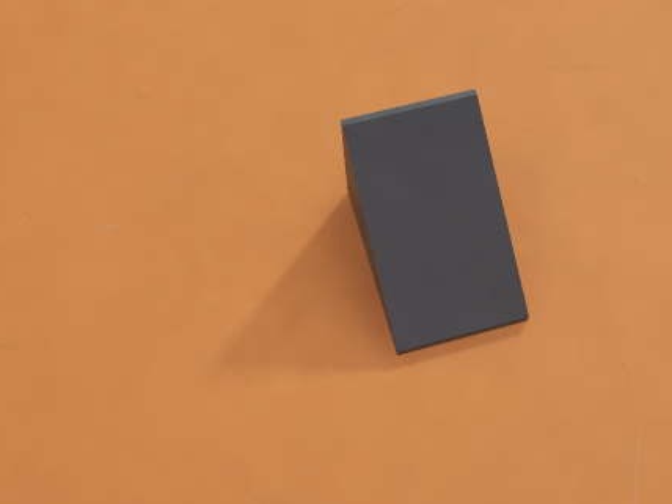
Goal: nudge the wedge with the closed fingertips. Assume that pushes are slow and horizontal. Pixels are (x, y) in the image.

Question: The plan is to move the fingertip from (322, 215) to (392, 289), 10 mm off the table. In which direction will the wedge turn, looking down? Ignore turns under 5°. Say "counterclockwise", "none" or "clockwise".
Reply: counterclockwise
